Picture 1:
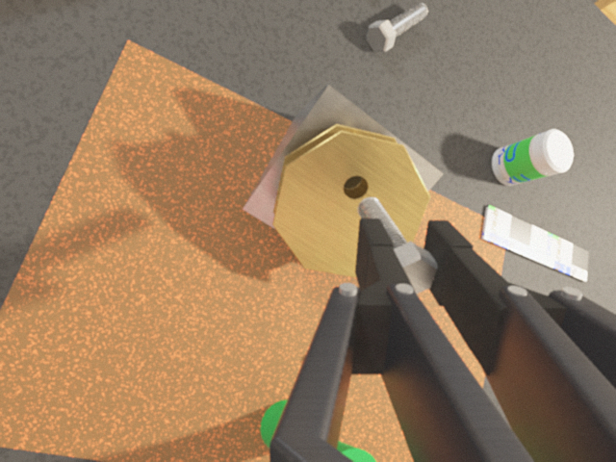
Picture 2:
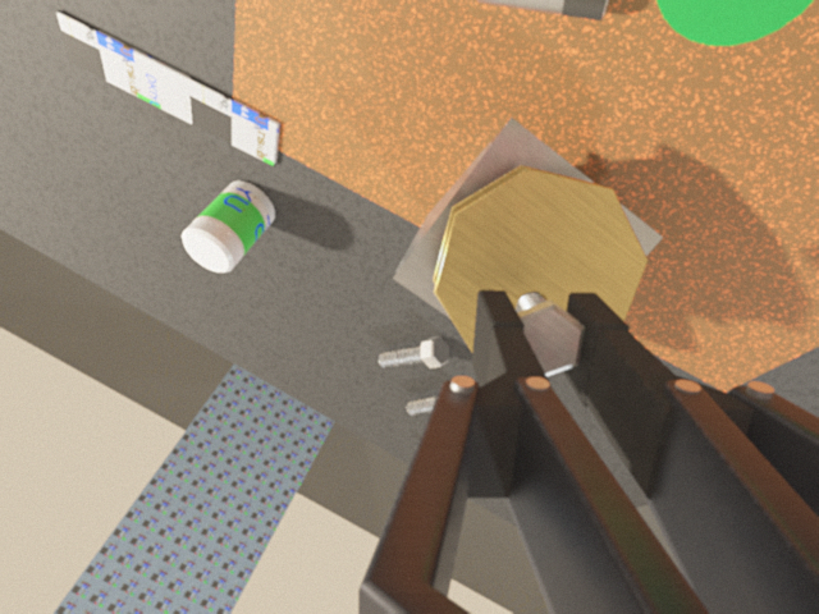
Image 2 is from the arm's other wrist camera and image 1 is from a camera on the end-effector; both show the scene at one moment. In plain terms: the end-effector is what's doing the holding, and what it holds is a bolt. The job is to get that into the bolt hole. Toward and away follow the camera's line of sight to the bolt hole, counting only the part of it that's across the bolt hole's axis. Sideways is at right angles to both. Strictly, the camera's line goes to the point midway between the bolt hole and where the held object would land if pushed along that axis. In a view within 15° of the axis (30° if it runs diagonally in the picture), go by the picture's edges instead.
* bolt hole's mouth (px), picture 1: [355, 188]
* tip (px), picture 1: [368, 207]
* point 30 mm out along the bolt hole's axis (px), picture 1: [367, 209]
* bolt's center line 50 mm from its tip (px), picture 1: [408, 270]
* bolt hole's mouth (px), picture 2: [533, 307]
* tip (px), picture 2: [531, 307]
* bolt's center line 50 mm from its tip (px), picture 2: [545, 338]
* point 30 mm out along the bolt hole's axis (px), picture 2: [549, 333]
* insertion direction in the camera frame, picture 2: [0.02, -0.32, 0.95]
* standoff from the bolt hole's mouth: 15.5 mm
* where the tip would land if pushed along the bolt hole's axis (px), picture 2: [524, 295]
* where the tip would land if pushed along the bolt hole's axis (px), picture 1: [362, 196]
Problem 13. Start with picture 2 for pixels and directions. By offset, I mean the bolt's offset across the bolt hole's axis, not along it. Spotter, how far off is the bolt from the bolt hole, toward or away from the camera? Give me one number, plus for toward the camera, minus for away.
+6.2 mm
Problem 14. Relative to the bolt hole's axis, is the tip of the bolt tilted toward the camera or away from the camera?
away
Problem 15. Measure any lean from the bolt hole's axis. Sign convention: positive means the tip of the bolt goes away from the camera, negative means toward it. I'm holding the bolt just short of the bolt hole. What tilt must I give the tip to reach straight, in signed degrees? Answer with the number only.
-11
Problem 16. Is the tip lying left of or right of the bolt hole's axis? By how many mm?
left, 0.5 mm
